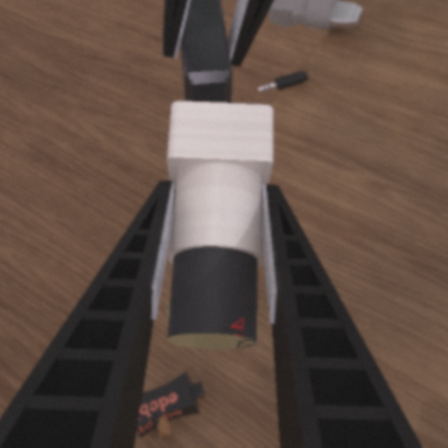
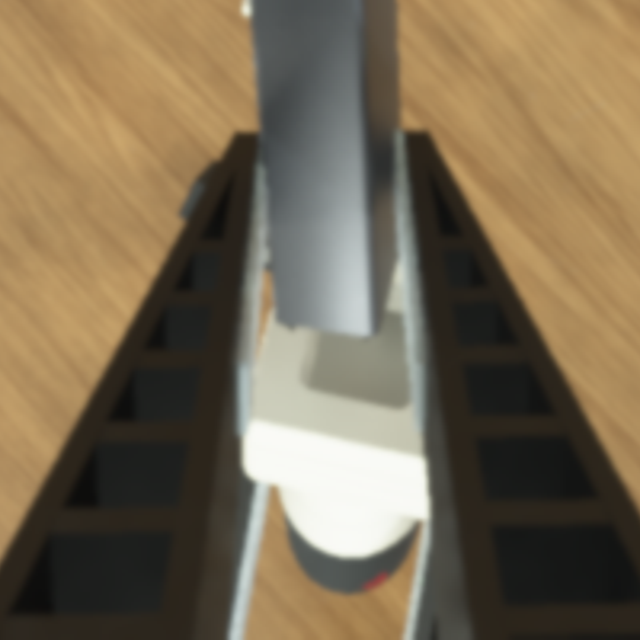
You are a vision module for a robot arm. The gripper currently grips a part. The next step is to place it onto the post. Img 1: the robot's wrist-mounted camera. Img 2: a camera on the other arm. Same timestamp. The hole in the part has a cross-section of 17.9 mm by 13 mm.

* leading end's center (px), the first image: (221, 127)
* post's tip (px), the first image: (209, 100)
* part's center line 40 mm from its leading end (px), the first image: (213, 301)
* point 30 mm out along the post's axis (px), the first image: (221, 204)
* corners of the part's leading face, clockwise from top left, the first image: (171, 100), (273, 104), (264, 151), (176, 148)
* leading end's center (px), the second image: (369, 326)
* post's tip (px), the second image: (342, 289)
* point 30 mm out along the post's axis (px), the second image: (353, 481)
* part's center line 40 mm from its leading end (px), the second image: (356, 480)
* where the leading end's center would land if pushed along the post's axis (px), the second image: (367, 277)
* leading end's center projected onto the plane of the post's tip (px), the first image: (218, 105)

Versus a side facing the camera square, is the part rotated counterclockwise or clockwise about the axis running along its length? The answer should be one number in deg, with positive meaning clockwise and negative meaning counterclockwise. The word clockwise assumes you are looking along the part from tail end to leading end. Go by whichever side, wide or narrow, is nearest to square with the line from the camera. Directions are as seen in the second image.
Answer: -7.4

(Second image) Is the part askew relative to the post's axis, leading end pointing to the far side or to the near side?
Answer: near side

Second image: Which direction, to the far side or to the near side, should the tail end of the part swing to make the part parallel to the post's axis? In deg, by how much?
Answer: near side, 16.9°

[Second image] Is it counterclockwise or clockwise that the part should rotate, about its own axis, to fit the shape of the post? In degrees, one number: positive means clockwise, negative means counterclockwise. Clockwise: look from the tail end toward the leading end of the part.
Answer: 0.0

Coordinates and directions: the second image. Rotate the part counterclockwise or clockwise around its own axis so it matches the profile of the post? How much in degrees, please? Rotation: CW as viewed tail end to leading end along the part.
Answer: 0.0°

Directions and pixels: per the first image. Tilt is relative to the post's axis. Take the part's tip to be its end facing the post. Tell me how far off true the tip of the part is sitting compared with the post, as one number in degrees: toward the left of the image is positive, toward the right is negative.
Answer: -9.1°
